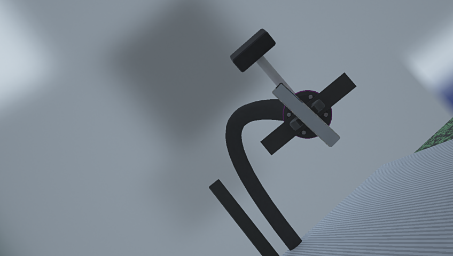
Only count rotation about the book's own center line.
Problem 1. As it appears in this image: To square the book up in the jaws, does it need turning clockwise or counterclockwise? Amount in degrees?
7° clockwise

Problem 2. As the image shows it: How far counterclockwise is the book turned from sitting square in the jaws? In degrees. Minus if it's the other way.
7

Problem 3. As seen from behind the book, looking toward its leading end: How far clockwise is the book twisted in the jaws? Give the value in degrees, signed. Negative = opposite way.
7

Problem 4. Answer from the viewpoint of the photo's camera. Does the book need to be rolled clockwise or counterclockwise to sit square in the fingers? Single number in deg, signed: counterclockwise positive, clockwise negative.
-7
